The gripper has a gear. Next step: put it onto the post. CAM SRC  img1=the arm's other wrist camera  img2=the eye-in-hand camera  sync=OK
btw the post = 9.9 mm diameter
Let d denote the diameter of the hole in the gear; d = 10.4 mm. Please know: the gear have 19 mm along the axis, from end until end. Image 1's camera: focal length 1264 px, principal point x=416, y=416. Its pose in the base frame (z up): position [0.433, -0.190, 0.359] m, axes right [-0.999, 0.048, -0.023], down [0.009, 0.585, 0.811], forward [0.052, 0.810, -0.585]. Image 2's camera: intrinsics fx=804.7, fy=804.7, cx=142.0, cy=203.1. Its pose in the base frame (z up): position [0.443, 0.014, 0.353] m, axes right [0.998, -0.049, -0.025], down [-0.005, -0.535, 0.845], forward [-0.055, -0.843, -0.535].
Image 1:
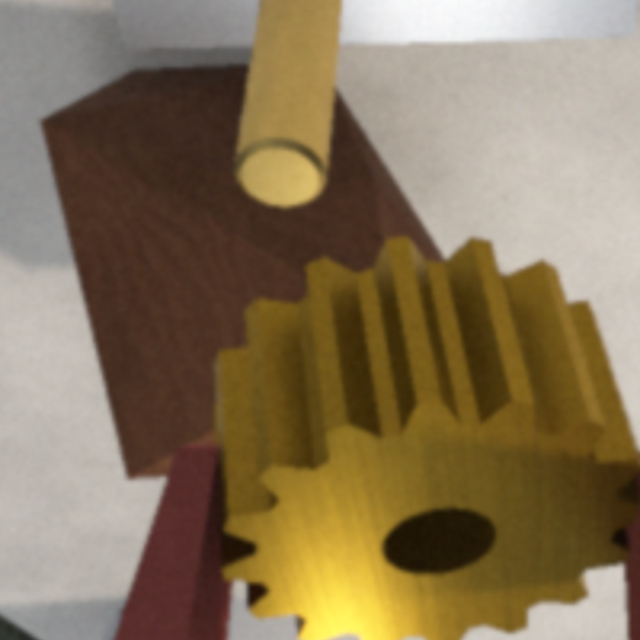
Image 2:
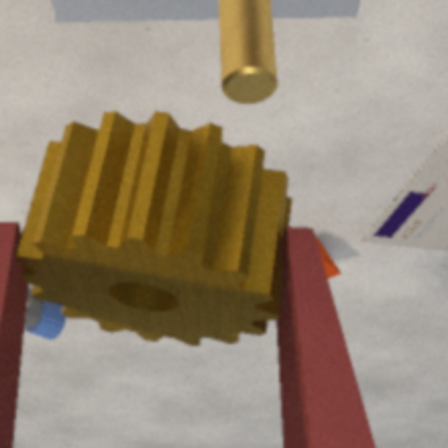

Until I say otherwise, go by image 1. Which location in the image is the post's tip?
x=280, y=177
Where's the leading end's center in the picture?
x=409, y=383
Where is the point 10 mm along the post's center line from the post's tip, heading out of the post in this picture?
x=271, y=246
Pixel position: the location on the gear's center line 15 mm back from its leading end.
x=432, y=504
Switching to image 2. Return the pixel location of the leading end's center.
x=166, y=183
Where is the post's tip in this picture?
x=249, y=89
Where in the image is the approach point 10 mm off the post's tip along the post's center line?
x=252, y=134
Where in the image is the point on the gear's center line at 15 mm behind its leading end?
x=149, y=270
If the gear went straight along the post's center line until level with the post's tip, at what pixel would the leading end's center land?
x=168, y=69
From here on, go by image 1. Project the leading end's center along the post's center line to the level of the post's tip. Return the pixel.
x=415, y=212
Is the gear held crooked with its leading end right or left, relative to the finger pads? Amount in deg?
left, 9°
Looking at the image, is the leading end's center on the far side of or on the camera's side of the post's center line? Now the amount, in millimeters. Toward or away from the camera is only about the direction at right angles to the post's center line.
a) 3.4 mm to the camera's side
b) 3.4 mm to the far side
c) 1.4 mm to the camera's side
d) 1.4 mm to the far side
b
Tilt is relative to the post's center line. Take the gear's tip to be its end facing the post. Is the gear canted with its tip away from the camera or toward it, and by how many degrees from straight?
Tip away from the camera, 5°
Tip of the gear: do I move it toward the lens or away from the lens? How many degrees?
Toward the lens, 5°
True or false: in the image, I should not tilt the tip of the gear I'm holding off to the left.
True
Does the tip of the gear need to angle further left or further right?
Further right
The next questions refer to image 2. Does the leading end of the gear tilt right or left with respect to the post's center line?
right
